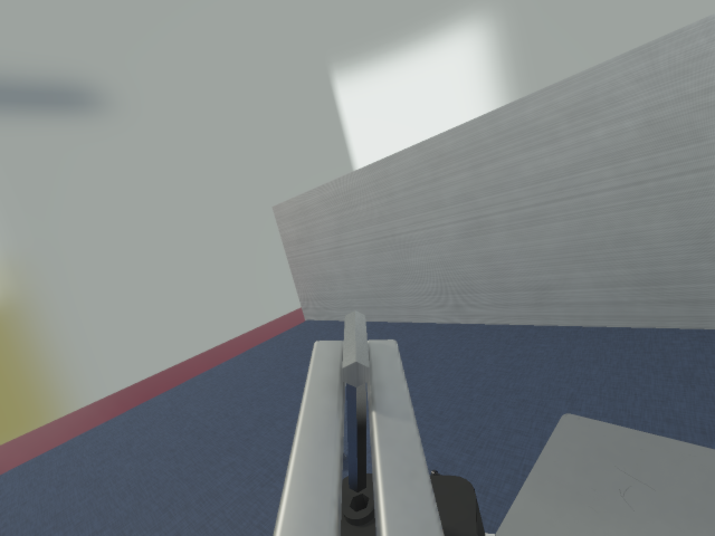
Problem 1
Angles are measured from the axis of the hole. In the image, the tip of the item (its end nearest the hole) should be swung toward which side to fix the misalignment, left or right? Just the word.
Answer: right
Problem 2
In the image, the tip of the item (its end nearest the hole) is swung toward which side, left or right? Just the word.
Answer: left
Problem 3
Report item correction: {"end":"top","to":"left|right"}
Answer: {"end":"top","to":"left"}
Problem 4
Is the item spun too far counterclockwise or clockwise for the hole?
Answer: Counterclockwise
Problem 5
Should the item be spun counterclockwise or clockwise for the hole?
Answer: Clockwise
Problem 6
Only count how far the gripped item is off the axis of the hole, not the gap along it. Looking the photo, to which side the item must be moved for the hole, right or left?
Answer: Left
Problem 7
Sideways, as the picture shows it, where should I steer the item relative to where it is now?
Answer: Further left
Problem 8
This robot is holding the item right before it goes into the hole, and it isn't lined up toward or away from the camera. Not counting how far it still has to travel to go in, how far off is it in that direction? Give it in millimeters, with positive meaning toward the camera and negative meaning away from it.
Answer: +1.7 mm
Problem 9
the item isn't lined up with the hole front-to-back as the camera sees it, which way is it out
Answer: forward, toward the camera
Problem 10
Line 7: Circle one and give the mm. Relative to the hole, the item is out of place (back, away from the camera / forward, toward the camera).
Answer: Forward, toward the camera, 1.7 mm
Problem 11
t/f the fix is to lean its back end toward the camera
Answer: false
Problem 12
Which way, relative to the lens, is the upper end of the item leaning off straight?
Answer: Toward the lens
